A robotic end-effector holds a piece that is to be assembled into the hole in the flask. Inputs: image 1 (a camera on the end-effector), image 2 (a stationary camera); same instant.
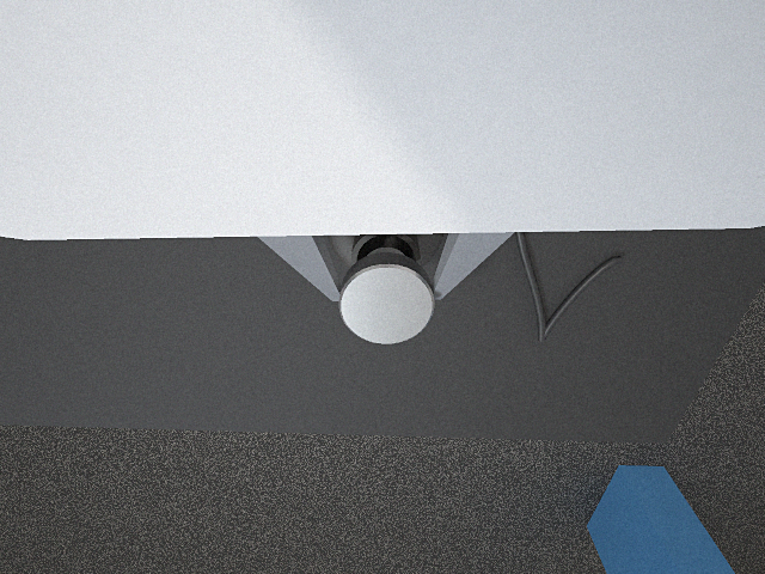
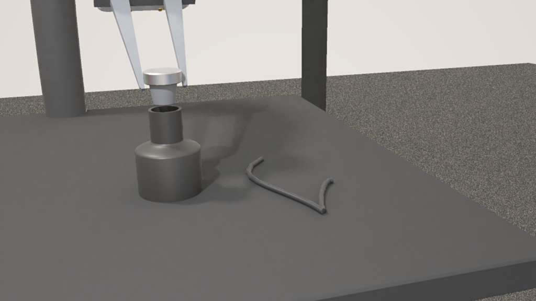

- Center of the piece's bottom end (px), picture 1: x=386, y=269
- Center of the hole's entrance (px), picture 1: x=385, y=261
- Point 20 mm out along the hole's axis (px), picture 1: x=386, y=282
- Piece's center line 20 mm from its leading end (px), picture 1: x=386, y=291
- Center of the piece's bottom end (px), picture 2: x=164, y=102
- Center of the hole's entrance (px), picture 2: x=165, y=108
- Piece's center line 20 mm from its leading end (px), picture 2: x=163, y=83
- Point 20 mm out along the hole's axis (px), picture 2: x=163, y=89
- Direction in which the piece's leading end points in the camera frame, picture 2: [0.02, 0.95, 0.31]
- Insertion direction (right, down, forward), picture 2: [0.01, 0.95, 0.31]
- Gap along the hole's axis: 6.8 mm
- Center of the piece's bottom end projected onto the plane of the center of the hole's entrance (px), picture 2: x=165, y=109
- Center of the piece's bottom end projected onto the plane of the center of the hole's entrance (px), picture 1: x=386, y=262
